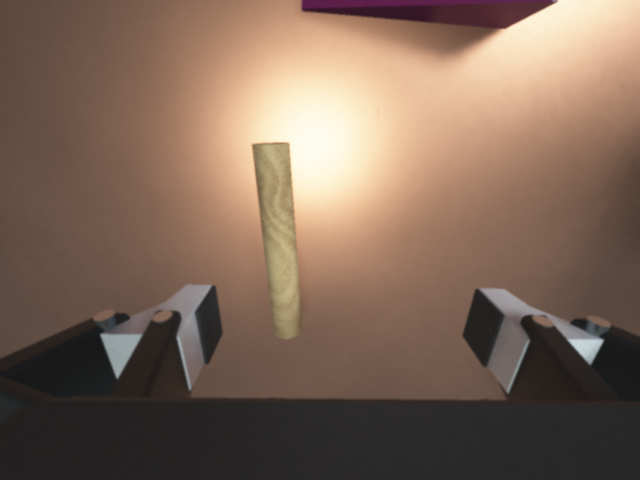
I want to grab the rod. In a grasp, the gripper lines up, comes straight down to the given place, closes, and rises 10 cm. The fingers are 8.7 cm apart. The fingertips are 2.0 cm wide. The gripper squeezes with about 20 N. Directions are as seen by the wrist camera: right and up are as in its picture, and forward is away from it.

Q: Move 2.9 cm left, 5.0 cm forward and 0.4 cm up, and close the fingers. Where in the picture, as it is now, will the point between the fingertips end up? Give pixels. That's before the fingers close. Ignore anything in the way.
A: (282, 279)

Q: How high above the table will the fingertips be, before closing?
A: 0.7 cm

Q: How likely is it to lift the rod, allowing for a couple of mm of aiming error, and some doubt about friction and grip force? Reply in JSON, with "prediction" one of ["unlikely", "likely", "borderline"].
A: {"prediction": "likely"}
